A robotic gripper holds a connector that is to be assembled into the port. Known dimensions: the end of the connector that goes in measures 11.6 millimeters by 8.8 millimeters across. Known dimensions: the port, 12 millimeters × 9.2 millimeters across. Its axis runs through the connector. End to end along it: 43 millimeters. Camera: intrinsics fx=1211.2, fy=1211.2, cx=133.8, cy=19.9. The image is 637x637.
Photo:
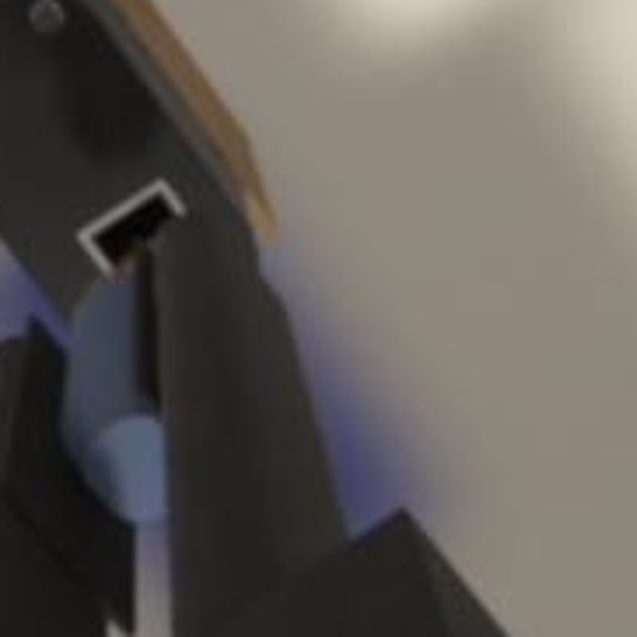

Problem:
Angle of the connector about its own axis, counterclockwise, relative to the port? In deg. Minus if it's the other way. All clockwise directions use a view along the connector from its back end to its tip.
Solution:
3

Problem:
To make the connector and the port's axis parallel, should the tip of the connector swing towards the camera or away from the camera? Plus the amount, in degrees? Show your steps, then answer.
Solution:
Tip at (138, 277)
30 mm back along its center line: (140, 397)
If it were straight, that would be at (140, 397)
The difference has a component of 0.0 px towards the camera
At about 8.84 px/mm, that's 0.0 / 8.84 = 0.0 mm
Its back end leans asin(0.0 / 30) = 0° that way
Final answer: 0°

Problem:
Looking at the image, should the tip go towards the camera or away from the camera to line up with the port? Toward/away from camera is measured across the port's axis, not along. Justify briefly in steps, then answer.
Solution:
Tip at (138, 277), port at (138, 233)
Gap along the axis ≈ 12.4 mm
Pushed straight in, it lands at (138, 239)
Its miss has a component of 6.8 px away from the camera
Scale that way ≈ 6.84 px/mm
Offset = 6.8 / 6.84 = 1.0 mm
Final answer: Towards
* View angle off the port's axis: 22°
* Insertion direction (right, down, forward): [0.00, -0.21, 0.98]
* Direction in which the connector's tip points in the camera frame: [0.00, -0.21, 0.98]
